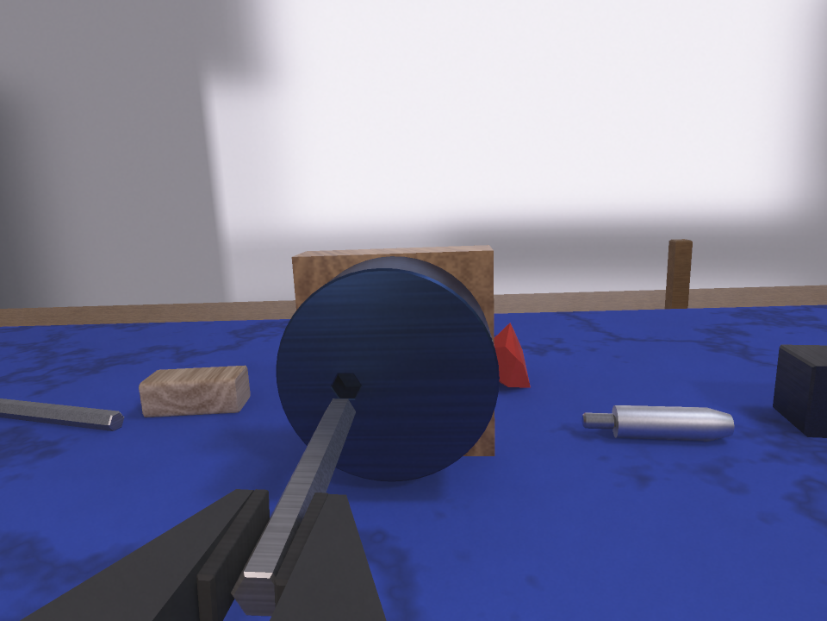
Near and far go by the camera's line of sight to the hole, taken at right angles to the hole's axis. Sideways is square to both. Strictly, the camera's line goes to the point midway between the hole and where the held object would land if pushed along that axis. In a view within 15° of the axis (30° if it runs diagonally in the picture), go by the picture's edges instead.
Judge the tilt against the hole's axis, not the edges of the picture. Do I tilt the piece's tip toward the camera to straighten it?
Yes.

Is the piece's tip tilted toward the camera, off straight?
No.

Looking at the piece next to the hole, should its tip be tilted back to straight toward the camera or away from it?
Its tip should be tilted back toward the camera.

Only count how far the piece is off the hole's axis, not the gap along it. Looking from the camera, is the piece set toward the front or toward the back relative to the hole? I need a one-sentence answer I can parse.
It is set toward the back.

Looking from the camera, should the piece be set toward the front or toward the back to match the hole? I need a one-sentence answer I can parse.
It should be set toward the front.

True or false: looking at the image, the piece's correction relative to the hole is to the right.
False

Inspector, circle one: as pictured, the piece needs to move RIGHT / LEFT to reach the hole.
Left

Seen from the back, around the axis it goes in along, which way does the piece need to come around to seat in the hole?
Counterclockwise

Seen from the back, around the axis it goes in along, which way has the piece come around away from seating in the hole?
Clockwise

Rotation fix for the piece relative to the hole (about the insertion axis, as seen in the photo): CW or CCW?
CCW
